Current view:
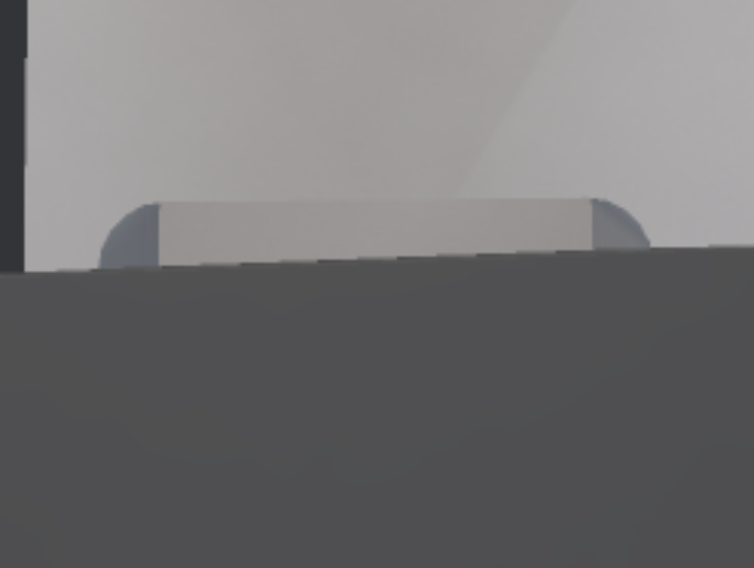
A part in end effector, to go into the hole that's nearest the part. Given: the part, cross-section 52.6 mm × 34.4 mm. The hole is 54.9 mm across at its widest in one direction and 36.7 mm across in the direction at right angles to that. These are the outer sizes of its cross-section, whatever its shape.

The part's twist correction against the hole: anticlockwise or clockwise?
The twist correction is clockwise.
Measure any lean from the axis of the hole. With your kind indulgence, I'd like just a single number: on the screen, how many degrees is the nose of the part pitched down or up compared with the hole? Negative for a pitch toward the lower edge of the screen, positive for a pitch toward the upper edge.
-8°
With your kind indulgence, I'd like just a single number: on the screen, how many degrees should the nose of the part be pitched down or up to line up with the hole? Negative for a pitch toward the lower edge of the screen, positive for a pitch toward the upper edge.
+8°
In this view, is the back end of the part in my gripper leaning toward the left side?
Yes
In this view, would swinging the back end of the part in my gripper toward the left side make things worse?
Yes
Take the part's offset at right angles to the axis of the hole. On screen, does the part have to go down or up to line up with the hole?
Up
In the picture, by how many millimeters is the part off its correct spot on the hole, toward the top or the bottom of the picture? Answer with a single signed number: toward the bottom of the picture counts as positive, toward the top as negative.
+3 mm
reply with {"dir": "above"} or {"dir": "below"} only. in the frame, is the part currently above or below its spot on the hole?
{"dir": "below"}
